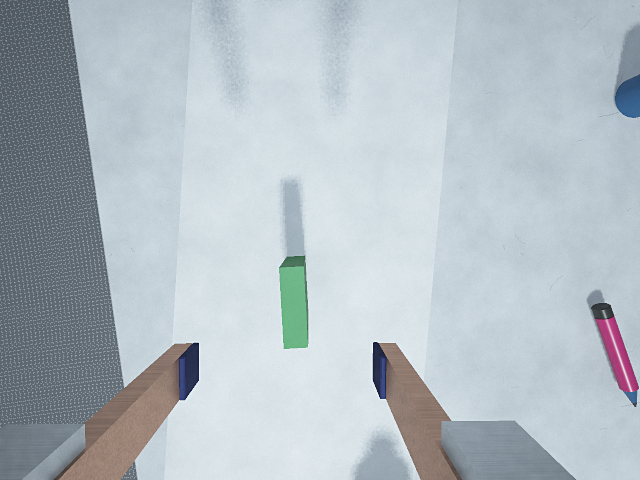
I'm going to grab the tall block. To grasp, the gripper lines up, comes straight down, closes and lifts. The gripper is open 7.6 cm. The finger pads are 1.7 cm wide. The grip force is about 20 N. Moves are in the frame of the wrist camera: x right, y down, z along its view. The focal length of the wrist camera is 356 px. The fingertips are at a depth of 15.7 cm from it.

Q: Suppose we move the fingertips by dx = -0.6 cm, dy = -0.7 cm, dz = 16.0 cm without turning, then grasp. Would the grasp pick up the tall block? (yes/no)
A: yes
